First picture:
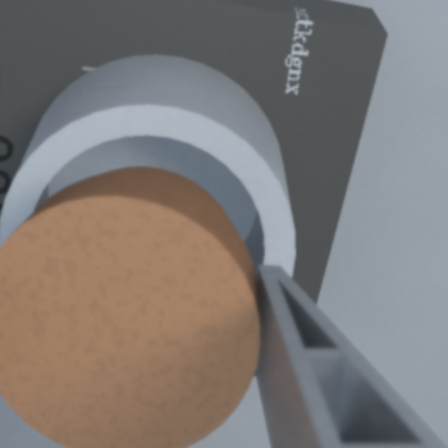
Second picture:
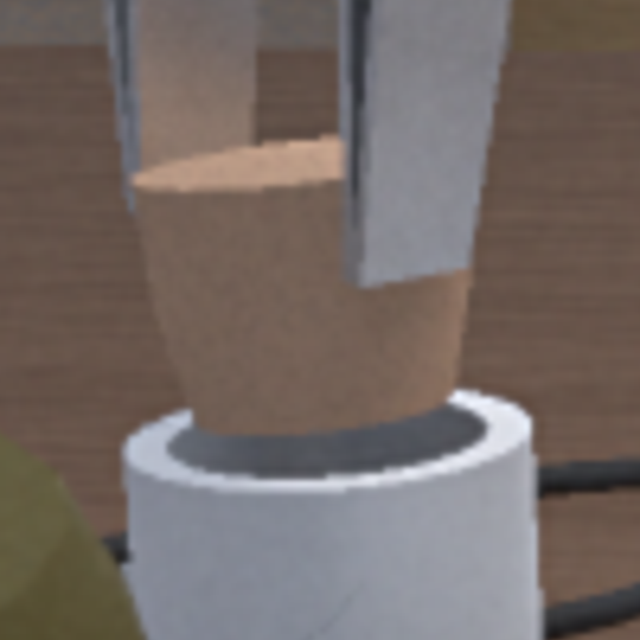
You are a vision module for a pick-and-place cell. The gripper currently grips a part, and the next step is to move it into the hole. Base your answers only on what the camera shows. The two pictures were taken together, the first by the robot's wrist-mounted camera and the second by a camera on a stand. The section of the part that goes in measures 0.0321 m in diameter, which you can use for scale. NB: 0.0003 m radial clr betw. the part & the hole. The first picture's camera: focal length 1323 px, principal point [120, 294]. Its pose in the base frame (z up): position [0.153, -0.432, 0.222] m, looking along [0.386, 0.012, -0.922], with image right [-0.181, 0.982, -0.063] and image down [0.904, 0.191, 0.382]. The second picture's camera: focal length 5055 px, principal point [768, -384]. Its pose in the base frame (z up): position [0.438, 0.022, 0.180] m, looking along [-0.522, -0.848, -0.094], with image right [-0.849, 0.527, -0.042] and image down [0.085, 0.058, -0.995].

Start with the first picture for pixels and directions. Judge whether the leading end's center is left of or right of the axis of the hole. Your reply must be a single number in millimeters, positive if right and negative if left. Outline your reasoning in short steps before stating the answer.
Leading end at [143, 259], hole at [145, 250]
Gap along the axis ≈ 2.9 mm
Pushed straight in, it lands at [144, 251]
Its miss has a component of 0.7 px left
Scale that way ≈ 7.29 px/mm
Offset = 0.7 / 7.29 = 0.1 mm
So: -0.1
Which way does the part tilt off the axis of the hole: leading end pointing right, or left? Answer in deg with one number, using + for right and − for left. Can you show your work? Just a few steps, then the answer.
Leading end at [143, 259]
20 mm back along its center line: [122, 316]
If it were straight, that would be at [136, 317]
The difference has a component of 14.1 px left
At about 8.24 px/mm, that's 14.1 / 8.24 = 1.7 mm
Its tail end leans asin(1.7 / 20) = 5° that way, so its leading end points right
So: 5
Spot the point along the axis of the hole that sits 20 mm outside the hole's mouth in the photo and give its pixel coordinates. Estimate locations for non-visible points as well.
[138, 307]
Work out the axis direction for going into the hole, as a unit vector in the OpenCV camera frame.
[0.06, -0.38, 0.92]
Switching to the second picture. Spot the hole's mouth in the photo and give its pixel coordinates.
[328, 436]
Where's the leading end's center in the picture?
[324, 408]
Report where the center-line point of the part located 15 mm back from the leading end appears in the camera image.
[309, 260]
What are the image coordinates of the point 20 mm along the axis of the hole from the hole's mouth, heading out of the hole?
[318, 241]
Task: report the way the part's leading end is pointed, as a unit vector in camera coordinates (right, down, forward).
[0.10, 0.99, 0.03]
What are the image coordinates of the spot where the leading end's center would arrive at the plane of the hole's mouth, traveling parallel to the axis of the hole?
[326, 436]
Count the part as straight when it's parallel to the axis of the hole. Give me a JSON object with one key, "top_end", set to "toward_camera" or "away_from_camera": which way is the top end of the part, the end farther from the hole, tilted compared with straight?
{"top_end": "away_from_camera"}
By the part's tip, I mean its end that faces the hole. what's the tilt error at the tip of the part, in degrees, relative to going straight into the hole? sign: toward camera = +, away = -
+4°
